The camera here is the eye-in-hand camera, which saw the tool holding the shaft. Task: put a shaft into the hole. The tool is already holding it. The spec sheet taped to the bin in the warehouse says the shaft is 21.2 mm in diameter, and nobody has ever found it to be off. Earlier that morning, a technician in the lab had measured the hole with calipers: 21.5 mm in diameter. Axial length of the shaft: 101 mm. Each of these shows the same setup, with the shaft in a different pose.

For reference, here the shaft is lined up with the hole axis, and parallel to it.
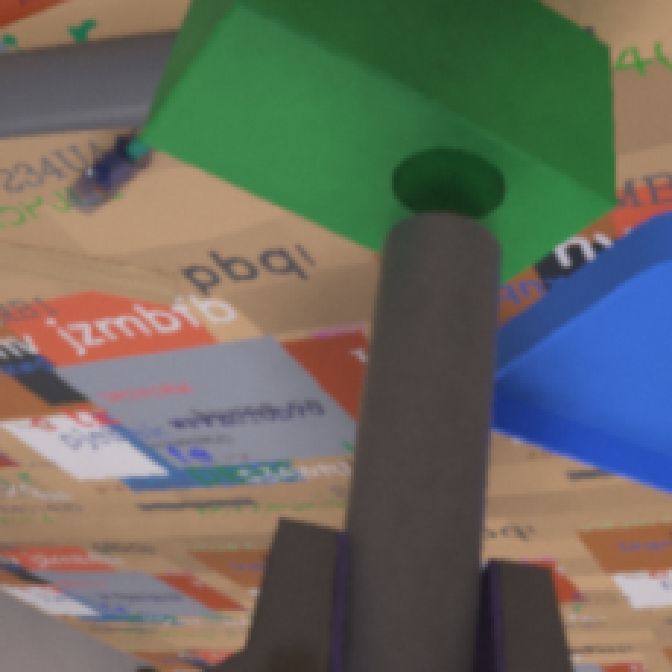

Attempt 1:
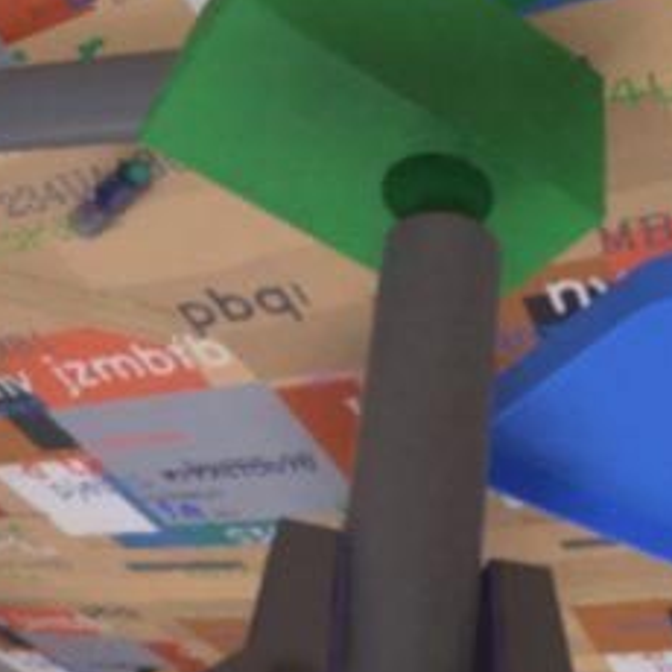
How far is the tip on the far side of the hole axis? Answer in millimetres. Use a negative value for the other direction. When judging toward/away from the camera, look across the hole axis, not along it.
-1.0
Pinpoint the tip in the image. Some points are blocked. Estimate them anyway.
(443, 242)
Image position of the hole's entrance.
(437, 195)
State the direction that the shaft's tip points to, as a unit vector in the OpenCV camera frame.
[0.10, -0.83, 0.55]
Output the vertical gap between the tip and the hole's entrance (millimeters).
12.6
